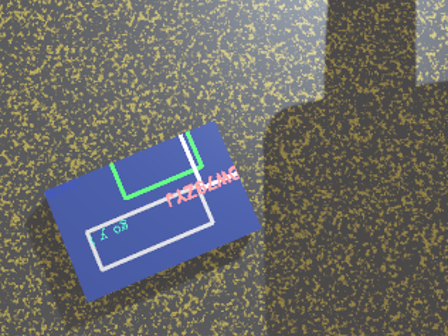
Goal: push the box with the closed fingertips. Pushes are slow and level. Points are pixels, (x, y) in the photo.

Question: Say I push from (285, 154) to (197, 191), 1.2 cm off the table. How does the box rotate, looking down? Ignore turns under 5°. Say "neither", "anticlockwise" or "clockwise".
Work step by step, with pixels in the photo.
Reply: In the photo, it goes mostly left.
The center of mass is at (152, 210).
The push's line passes through the center of mass.
Pushing left, through the center of mass, slides it with almost no turn.
Answer: neither
